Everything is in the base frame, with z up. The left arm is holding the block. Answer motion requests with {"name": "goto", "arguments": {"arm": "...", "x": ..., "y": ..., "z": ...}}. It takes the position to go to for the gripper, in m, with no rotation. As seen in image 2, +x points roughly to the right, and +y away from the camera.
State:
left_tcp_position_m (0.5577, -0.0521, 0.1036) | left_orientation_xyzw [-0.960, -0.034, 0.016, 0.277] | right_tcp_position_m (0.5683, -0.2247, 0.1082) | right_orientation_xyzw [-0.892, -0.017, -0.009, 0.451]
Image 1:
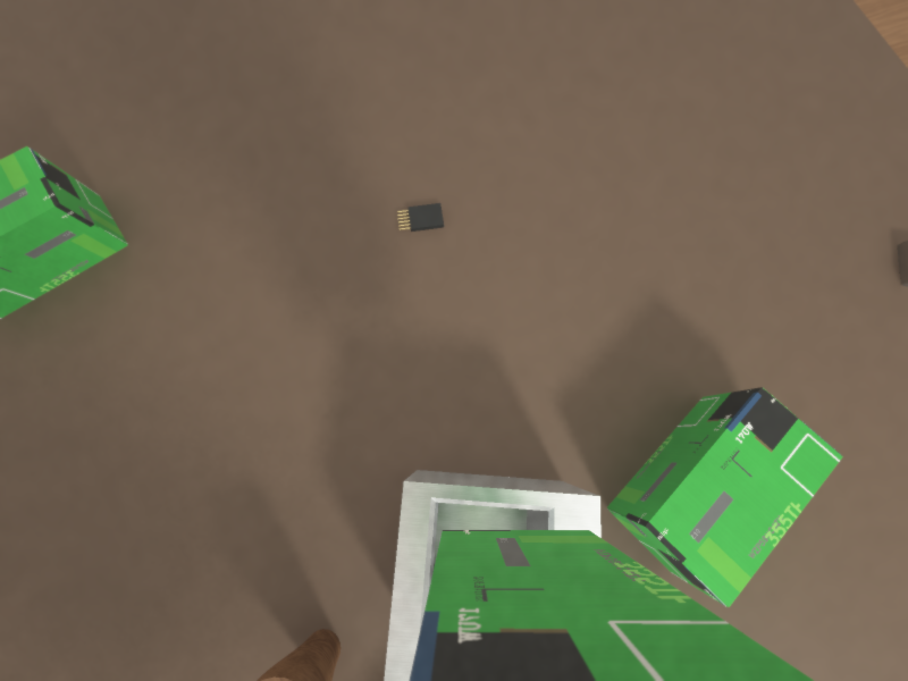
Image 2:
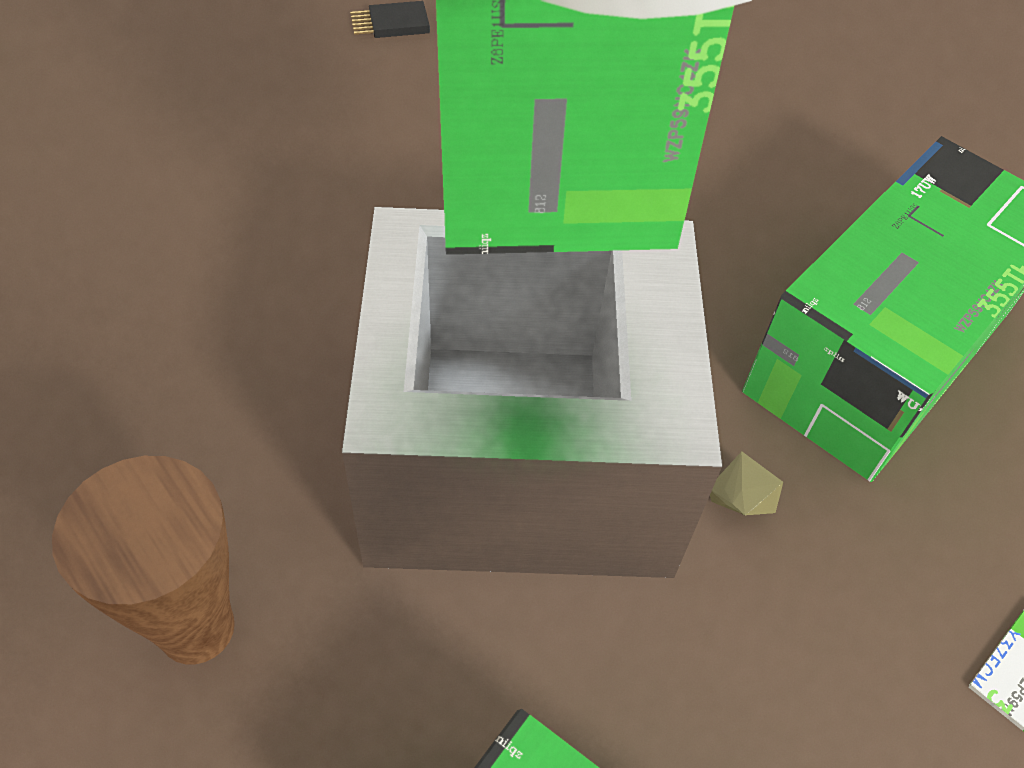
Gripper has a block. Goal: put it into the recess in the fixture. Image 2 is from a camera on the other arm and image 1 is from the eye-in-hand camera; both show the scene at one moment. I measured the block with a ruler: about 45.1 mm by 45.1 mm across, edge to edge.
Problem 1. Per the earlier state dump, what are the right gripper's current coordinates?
(0.5683, -0.2247, 0.1082)
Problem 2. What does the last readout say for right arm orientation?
[-0.892, -0.017, -0.009, 0.451]
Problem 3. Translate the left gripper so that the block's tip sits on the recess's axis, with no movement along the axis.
{"name": "goto", "arguments": {"arm": "left", "x": 0.5529, "y": -0.0540, "z": 0.1036}}
